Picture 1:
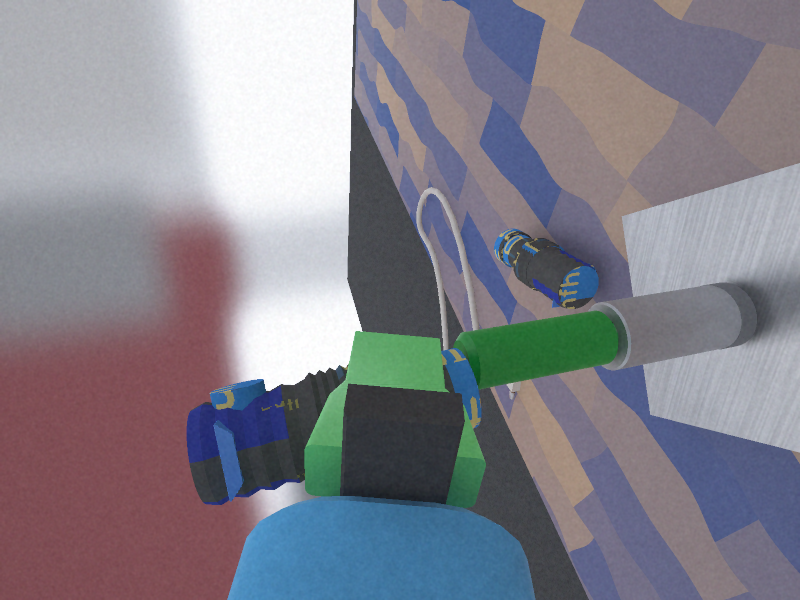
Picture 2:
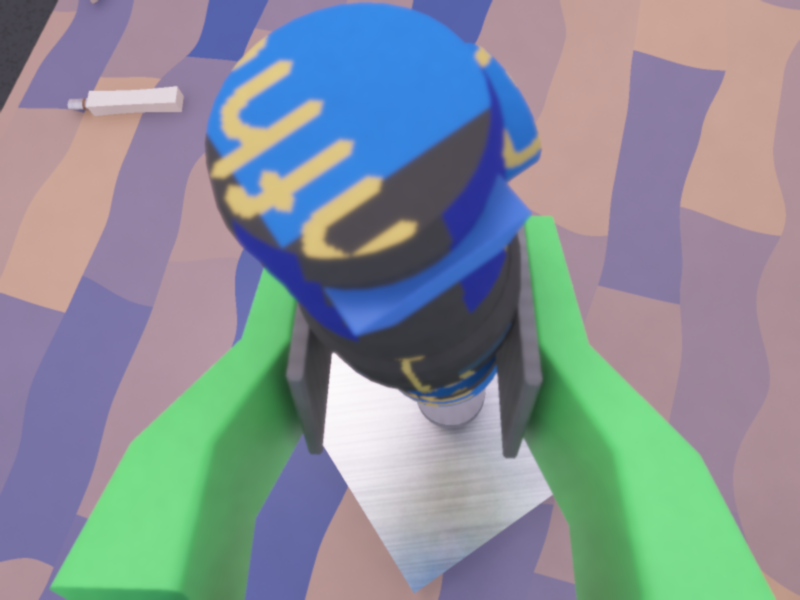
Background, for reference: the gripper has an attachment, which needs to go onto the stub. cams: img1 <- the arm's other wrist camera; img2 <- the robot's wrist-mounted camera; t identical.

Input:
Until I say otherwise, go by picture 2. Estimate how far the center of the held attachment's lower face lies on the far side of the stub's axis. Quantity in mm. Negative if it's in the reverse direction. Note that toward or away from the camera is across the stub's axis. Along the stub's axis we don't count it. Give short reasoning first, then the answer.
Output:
Picture 2: leading end at (440,344), stub at (443,298)
Picture 1: leading end at (465,387), stub at (461,362)
Let g be the gap along the axis, d the offset away from picture 2's camera, and s the offset to the right in picture 2
s ≈ -1.1 mm
In picture 2 it looks -7.7 mm out along the axis: 0.32 g + 0.95 d + 0.01 s = -7.7
In picture 1 it looks 0.3 mm out along the axis: 0.94 g + 0.28 d - 0.22 s = 0.3
Solving: g = 2.7 mm, d = -9.0 mm
So: -9.0
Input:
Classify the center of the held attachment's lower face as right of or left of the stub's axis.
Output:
Left
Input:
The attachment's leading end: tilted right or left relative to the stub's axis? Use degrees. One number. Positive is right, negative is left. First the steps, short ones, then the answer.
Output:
Leading end at (440,344)
50 mm back along its center line: (385,217)
If it were straight, that would be at (427,216)
The difference has a component of 42.5 px left
At about 10.19 px/mm, that's 42.5 / 10.19 = 4.2 mm
Its rear end leans asin(4.2 / 50) = 5° that way, so its leading end points right
So: 5
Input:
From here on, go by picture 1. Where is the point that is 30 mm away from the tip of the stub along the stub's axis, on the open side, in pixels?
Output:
(355,381)
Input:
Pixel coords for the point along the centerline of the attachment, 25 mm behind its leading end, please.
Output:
(373,410)
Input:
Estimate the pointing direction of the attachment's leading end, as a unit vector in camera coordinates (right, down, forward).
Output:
[0.96, -0.20, 0.21]
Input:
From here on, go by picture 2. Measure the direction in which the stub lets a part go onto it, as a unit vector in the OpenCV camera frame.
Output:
[0.08, 0.31, 0.95]
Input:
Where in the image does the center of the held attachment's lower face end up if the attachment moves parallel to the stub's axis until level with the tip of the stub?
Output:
(441,348)
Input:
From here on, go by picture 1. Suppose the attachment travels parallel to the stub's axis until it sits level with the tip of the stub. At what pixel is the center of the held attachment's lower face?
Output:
(474,385)
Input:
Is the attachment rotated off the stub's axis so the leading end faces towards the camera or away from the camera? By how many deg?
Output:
3 degrees towards
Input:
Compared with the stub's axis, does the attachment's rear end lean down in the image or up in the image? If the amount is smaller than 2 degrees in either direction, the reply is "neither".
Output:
Down
